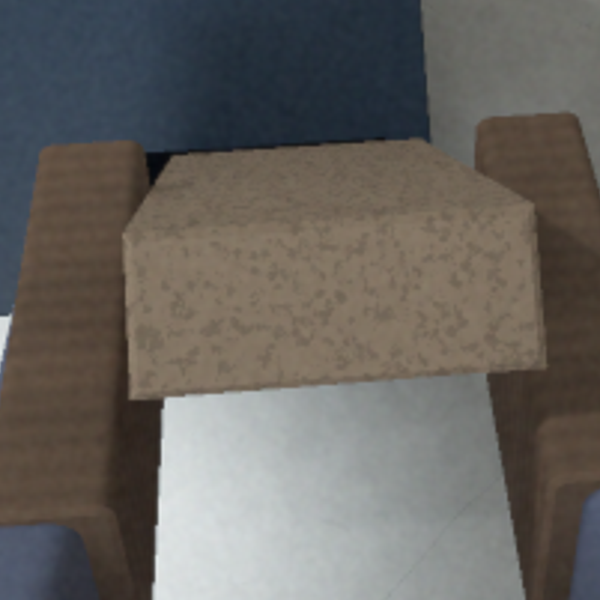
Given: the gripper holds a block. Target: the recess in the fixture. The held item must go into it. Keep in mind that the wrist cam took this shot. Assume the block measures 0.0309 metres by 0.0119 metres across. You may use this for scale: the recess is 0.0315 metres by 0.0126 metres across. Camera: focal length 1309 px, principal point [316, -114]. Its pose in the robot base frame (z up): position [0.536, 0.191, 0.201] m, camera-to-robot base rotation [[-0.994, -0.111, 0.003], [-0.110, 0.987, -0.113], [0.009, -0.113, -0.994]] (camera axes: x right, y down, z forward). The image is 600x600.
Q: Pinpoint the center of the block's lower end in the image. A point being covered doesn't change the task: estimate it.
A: [300, 195]
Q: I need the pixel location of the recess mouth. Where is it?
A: [264, 195]
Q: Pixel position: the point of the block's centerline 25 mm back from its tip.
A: [309, 223]
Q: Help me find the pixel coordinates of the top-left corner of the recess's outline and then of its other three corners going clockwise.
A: [136, 153], [385, 137], [391, 238], [141, 254]
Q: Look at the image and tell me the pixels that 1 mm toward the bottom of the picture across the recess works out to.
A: 8.1
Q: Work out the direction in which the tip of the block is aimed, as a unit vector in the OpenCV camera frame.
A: [-0.05, 0.12, 0.99]
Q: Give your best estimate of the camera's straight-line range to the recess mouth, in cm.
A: 17.0 cm
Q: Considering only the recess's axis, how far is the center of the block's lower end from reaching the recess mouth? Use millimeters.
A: Unclear from nearly end-on: about 0 to 8 mm. A look from the side would help.
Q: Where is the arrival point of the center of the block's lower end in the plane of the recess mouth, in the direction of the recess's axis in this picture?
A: [300, 193]
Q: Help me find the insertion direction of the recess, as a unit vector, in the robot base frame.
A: [0.00, 0.00, -1.00]
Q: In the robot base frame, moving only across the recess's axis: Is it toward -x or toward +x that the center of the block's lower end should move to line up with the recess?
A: +x
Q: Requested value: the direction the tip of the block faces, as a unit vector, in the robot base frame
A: [0.04, 0.01, -1.00]
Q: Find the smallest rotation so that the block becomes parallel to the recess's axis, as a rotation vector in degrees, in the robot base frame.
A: [0, 2, 0]
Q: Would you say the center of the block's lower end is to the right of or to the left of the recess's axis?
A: right
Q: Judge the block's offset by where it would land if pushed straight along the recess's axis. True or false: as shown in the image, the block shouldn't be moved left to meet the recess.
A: False
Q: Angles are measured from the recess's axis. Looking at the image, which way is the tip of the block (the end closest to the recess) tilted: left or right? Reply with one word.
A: left
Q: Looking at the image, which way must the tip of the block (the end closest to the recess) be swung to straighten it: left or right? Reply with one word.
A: right
